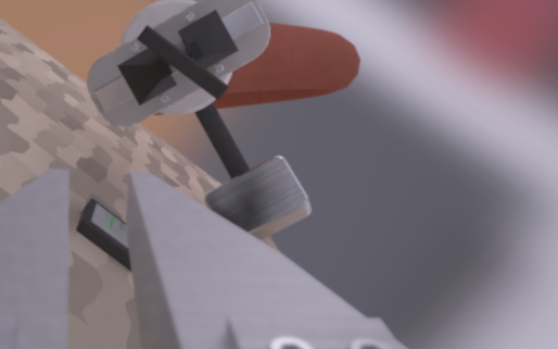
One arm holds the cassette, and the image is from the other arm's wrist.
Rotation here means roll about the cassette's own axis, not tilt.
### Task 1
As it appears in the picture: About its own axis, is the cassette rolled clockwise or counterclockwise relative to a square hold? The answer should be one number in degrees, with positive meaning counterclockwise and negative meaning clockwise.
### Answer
24
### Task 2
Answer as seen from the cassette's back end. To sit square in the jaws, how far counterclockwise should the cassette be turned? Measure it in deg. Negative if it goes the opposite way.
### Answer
24
